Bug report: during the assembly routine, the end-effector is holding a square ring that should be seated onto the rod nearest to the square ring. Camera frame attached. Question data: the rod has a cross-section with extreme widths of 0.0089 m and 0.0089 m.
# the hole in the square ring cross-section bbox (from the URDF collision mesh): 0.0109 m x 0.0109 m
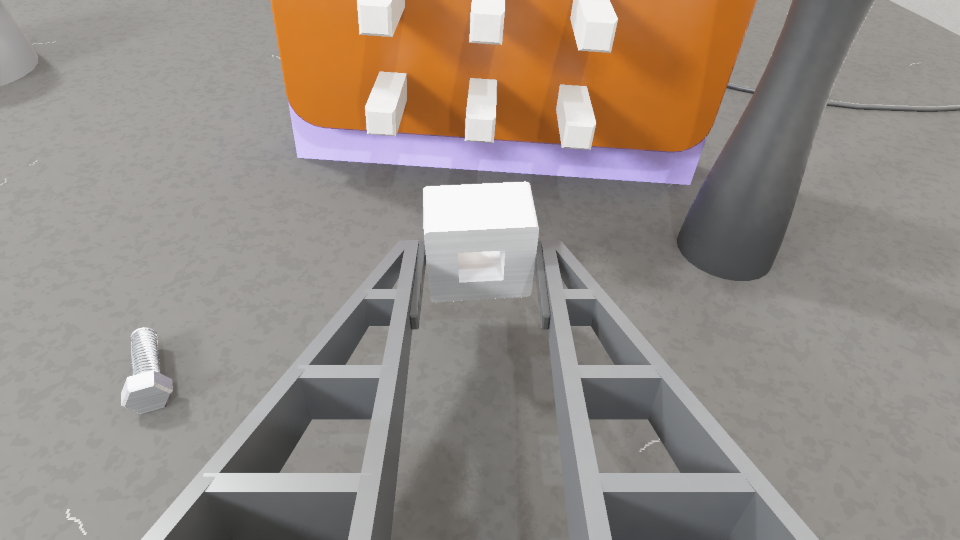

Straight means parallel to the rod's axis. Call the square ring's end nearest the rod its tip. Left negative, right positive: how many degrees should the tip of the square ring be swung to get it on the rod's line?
7°
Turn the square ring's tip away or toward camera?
away
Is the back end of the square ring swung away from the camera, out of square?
Yes
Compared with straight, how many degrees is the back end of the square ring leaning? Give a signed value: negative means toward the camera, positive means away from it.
+9°
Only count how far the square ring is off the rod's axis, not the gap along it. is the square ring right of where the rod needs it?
yes
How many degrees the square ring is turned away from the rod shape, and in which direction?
3° counterclockwise
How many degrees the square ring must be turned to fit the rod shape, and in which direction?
3° clockwise
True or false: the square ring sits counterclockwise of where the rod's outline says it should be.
True.
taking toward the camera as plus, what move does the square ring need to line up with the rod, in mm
+5 mm
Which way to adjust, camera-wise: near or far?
Near.
